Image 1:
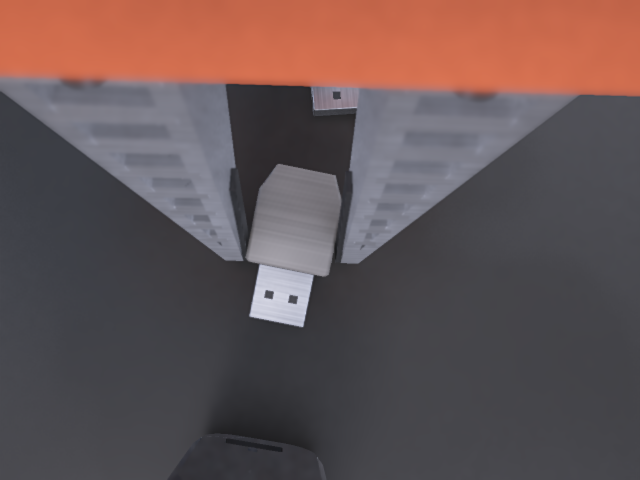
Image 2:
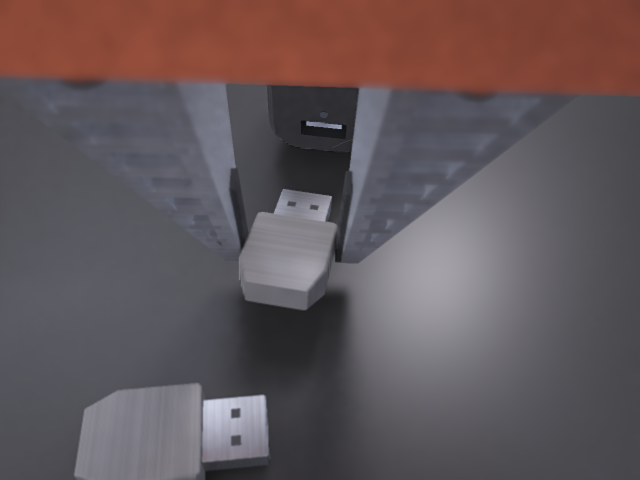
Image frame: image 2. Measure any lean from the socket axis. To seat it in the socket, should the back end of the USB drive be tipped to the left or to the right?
right

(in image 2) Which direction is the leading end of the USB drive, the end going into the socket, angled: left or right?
right

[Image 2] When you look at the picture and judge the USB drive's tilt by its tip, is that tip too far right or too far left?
The tip is too far right.

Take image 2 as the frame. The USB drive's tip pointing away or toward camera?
away

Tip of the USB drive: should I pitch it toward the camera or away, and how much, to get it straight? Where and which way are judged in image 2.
Toward, 9°
